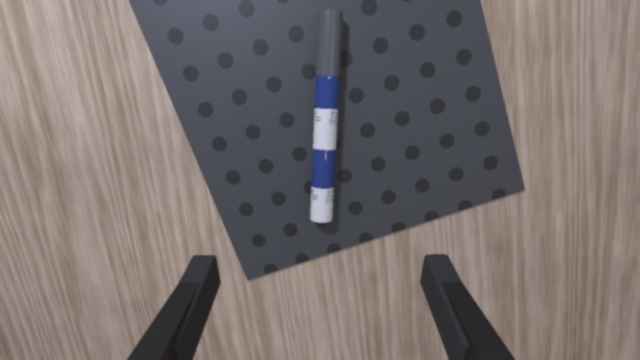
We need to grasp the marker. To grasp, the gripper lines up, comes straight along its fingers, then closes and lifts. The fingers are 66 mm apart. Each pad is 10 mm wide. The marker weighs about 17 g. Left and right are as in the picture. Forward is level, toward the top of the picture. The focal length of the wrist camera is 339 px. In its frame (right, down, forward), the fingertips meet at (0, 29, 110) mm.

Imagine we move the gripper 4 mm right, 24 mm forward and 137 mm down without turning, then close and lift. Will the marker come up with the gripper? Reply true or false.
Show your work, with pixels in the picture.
Open fingertips: (278, 150) and (371, 150)
Their height above the table: 6 mm
Way in: clear.
The fingers overlap it by 12 mm from their tips.
Width at the pads: 15 mm
Once gripped, the pads press on it head-on.
Weight: about 17 g
Center of mass: (325, 121)
The pads can hold that.
Answer: true

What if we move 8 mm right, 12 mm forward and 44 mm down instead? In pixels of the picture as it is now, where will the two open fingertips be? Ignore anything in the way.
(265, 198) and (413, 198)

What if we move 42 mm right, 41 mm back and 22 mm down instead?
(342, 336) and (501, 336)

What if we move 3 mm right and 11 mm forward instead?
(226, 236) and (432, 235)

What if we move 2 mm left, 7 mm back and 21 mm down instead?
(231, 262) and (400, 261)

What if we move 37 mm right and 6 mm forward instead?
(332, 251) and (537, 251)

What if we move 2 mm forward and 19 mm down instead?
(233, 242) and (406, 241)

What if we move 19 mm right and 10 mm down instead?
(280, 256) and (465, 255)

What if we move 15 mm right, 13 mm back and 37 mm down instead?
(280, 259) and (430, 258)
